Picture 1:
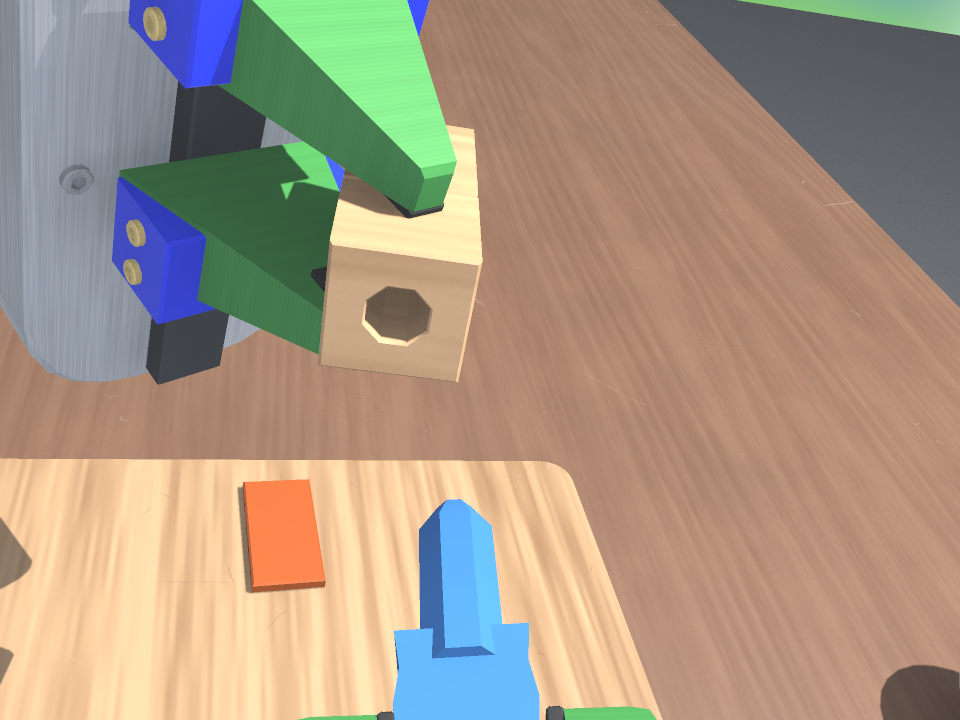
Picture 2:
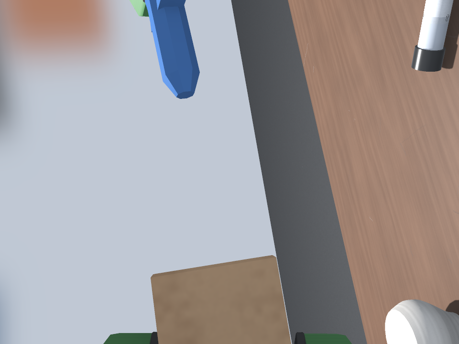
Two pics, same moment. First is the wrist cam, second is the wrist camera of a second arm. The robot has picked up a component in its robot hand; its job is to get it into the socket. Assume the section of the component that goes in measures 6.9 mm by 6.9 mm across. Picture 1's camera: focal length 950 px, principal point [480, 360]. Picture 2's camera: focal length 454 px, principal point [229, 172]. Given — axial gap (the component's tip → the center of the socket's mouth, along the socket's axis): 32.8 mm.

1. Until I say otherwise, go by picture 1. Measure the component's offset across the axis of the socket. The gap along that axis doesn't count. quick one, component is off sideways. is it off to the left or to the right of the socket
to the right
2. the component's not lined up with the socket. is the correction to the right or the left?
to the left
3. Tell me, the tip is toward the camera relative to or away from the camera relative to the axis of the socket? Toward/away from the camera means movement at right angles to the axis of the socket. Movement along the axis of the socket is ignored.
away
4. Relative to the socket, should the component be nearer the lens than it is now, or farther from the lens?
Nearer
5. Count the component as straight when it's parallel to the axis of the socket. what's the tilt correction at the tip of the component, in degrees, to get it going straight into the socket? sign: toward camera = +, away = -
+4°
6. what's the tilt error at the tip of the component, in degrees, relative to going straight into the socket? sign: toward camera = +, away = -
-4°
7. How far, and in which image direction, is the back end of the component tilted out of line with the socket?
2° to the right
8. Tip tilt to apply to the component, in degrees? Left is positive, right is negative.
-2°
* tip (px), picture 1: [454, 512]
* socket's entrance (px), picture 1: [397, 316]
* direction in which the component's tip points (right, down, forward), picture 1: [-0.06, -0.52, 0.85]
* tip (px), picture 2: [185, 95]
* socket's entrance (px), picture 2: [208, 265]
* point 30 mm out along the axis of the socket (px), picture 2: [183, 95]
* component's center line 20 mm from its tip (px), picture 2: [165, 4]
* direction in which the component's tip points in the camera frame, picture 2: [0.22, 0.95, -0.20]
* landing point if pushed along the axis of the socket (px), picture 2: [210, 264]
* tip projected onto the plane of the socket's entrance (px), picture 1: [452, 331]
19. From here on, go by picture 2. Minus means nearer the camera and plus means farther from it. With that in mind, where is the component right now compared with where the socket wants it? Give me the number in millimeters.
+7 mm
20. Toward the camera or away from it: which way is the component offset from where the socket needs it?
Away
